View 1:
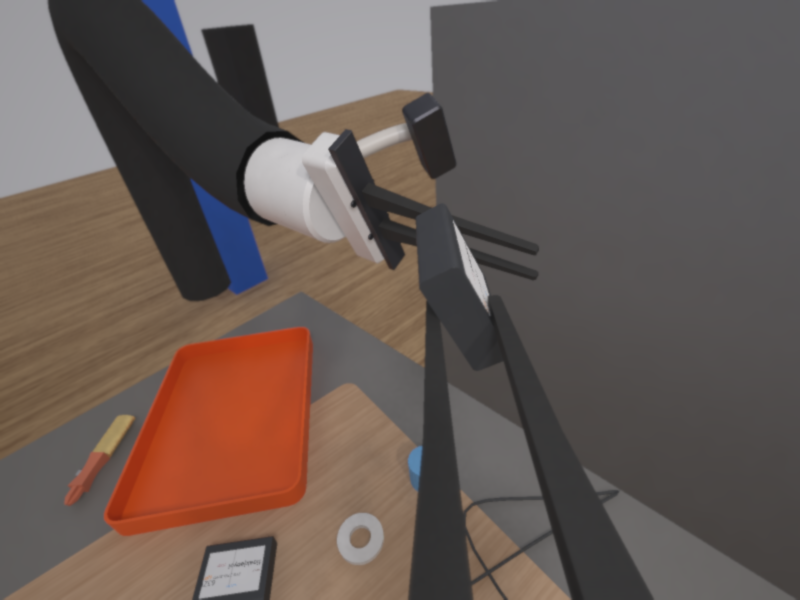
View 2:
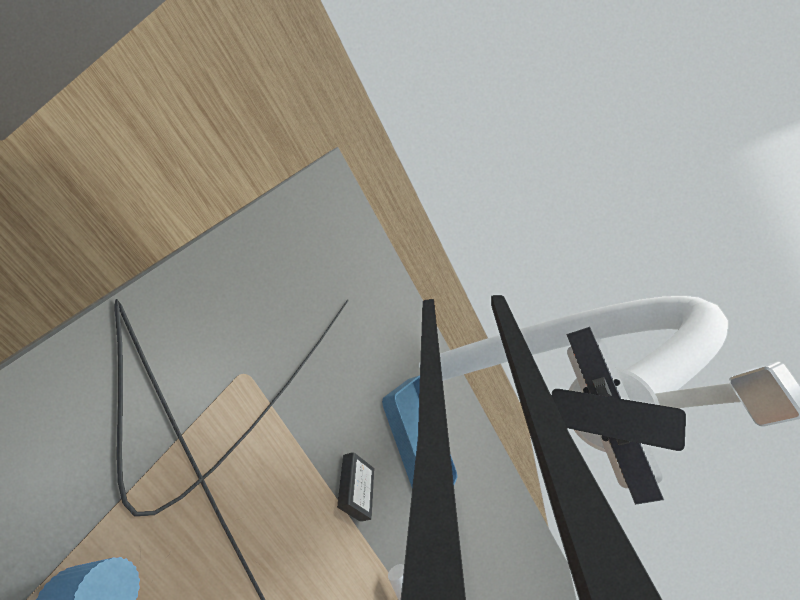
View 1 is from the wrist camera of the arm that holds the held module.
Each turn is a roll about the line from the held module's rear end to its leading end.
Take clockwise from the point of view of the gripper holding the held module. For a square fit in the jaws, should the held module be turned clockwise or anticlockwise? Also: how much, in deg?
clockwise, 25.7°

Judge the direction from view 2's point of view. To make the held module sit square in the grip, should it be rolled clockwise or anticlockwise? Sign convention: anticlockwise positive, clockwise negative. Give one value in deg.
25.7

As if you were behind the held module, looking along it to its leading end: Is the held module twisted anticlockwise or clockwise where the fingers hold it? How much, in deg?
anticlockwise, 25.7°
